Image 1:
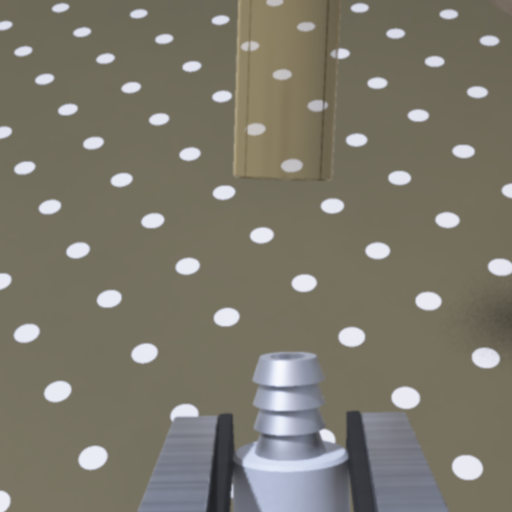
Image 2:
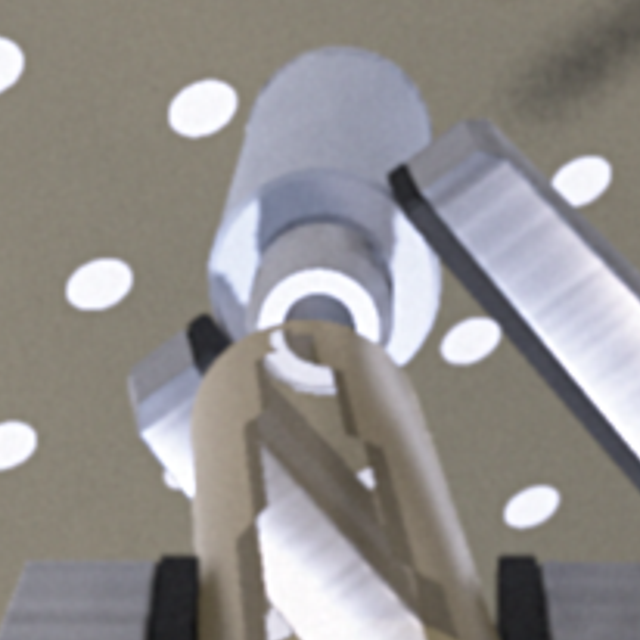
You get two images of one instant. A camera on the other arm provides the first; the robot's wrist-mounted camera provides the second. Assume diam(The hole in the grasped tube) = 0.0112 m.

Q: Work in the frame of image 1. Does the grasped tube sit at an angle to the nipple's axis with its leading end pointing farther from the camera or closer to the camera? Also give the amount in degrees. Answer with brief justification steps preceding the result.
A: If it were straight, the grasped tube would be seen about 91° from end-on
It's seen about 88° from end-on
Its back end leans 91 - 88 = 3° closer to the camera, so its leading end points farther from the camera
Answer: Farther, 3°

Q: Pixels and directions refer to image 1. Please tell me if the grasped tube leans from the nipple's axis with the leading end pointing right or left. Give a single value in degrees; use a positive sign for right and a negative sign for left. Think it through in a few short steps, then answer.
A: Leading end at x=282, y=178
20 mm back along its center line: x=288, y=37
If it were straight, that would be at x=279, y=38
The difference has a component of 8.7 px right
At about 6.99 px/mm, that's 8.7 / 6.99 = 1.2 mm
Its back end leans asin(1.2 / 20) = 3° that way, so its leading end points left
Answer: -3

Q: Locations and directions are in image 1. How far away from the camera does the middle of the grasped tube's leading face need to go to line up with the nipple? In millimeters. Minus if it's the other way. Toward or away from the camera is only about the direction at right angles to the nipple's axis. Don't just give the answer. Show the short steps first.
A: Image 1: leading end at x=282, y=178, nipple at x=288, y=356
Image 2: leading end at x=305, y=430, nipple at x=318, y=328
Let g be the gap along the axis, d the offset away from image 1's camera, and s the offset to the right in image 1
s ≈ -0.2 mm
In image 1 it looks 25.9 mm out along the axis: 0.99 g + 0.16 d = 25.9
In image 2 it looks 6.4 mm out along the axis: 0.24 g - 0.7 d - 0.67 s = 6.4
Solving: g = 26.2 mm, d = 0.0 mm
Answer: 0.0

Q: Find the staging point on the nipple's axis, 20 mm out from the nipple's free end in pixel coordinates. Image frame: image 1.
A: x=284, y=221

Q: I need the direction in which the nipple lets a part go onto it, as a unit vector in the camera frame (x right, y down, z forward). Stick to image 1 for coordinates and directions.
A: [0.03, 0.99, 0.11]

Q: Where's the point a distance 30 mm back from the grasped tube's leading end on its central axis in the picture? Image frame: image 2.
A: x=335, y=592

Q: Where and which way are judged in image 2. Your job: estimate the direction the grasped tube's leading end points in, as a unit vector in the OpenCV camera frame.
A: [-0.02, -0.21, 0.98]

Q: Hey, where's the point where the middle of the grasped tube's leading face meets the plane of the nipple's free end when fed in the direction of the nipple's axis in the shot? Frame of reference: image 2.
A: x=316, y=329

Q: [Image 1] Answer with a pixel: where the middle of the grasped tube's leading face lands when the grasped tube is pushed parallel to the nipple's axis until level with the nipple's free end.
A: x=286, y=356
